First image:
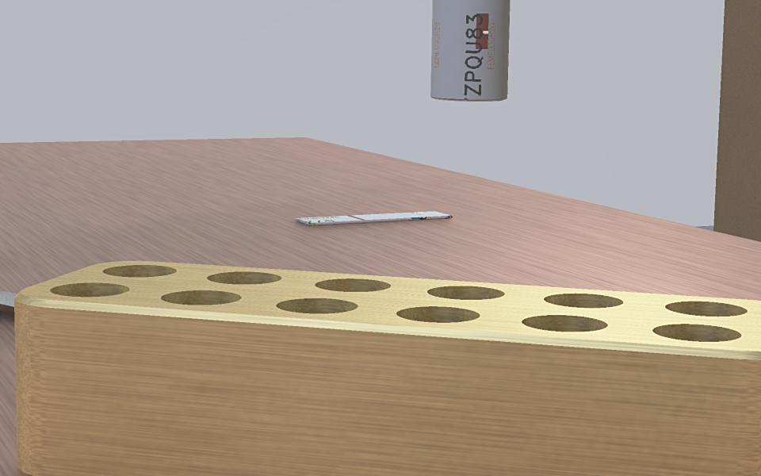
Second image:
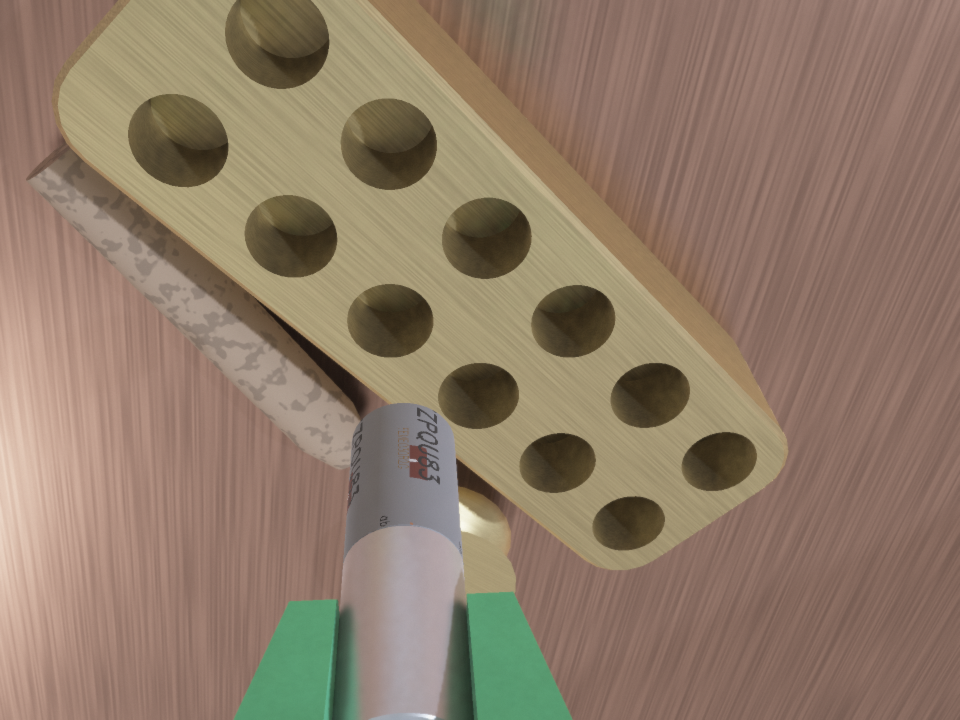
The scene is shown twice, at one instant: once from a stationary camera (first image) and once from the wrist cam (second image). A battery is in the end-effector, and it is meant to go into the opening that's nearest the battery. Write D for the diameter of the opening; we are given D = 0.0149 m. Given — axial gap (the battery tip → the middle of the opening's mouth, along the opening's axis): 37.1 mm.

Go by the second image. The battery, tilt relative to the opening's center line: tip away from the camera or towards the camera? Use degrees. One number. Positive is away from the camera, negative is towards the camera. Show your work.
Tip at (403, 442)
30 mm back along its center line: (403, 606)
If it were straight, that would be at (403, 606)
The difference has a component of 0.0 px towards the camera
At about 6.12 px/mm, that's 0.0 / 6.12 = 0.0 mm
Its back end leans asin(0.0 / 30) = 0° that way
Answer: 0

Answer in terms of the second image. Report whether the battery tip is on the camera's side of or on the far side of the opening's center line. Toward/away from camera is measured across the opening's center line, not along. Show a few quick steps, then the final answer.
The second image: tip at (403, 442), opening at (390, 321)
The first image: tip at (468, 99), opening at (465, 292)
Let g be the gap along the axis, d the offset away from the second image's camera, and s the offset to the right in the second image
s ≈ 2.2 mm
In the second image it looks 16.8 mm out along the axis: 0.52 g + 0.86 d - 0.01 s = 16.8
In the first image it looks 35.9 mm out along the axis: 0.98 g + 0.15 d - 0.1 s = 35.9
Solving: g = 37.3 mm, d = -3.0 mm
Answer: camera's side

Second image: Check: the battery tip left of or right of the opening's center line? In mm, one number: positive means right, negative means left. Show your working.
Tip at (403, 442), opening at (390, 321)
Gap along the axis ≈ 37.1 mm
Pushed straight in, it lands at (403, 308)
Its miss has a component of 12.7 px right
Scale that way ≈ 5.83 px/mm
Offset = 12.7 / 5.83 = 2.2 mm
Answer: +2.2
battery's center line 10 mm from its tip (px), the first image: (470, 45)
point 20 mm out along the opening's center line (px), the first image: (468, 188)
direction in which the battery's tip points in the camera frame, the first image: [-0.02, 0.99, 0.15]
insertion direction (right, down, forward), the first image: [-0.02, 0.99, 0.15]
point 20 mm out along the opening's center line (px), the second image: (389, 388)
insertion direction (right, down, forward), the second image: [-0.07, -0.55, 0.84]
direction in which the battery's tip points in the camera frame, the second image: [-0.07, -0.55, 0.84]
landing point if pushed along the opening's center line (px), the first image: (463, 296)

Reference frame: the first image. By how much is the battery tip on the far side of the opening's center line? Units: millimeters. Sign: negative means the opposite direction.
-3.5

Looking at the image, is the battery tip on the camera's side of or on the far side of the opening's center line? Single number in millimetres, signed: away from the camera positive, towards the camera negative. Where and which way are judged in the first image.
-3.5
